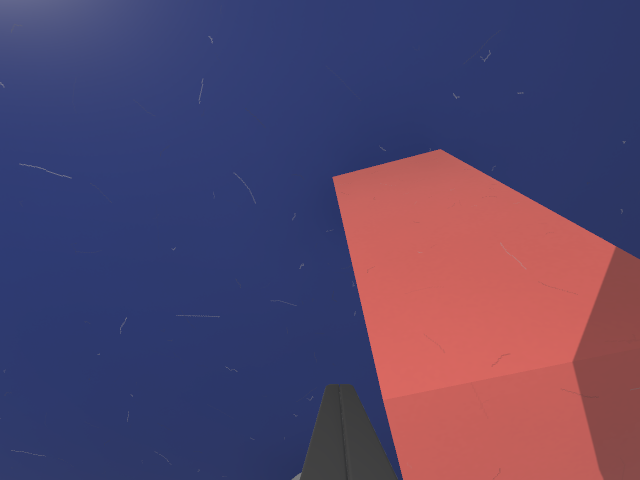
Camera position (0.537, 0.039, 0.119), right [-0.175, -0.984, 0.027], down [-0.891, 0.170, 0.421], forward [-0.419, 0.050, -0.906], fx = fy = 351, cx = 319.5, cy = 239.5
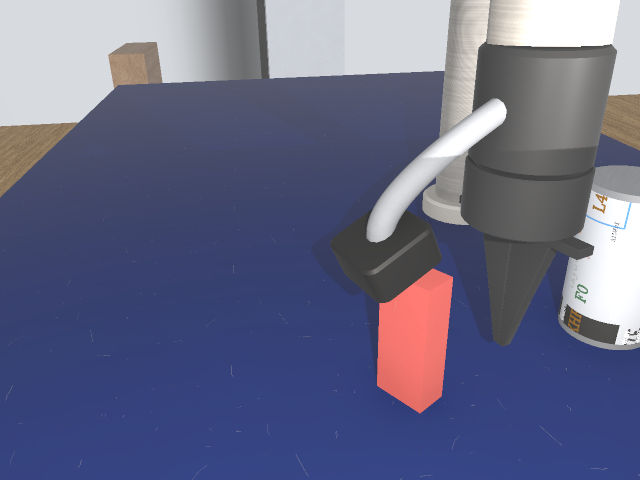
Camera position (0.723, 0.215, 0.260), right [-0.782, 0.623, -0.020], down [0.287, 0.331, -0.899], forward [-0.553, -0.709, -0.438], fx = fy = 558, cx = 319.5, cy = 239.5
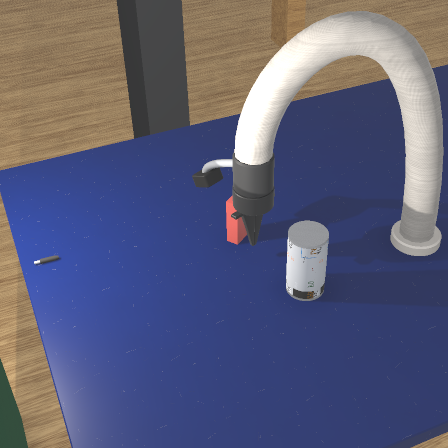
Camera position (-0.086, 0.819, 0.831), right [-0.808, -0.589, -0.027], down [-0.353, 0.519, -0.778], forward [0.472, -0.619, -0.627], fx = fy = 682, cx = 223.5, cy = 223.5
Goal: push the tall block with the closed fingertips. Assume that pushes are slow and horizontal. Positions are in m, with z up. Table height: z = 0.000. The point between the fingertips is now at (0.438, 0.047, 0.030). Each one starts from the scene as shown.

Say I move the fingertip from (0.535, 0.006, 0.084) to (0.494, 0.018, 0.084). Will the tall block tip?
Yes

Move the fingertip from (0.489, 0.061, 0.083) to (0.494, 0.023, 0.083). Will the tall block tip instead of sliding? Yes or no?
Yes

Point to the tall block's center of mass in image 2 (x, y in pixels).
(412, 335)
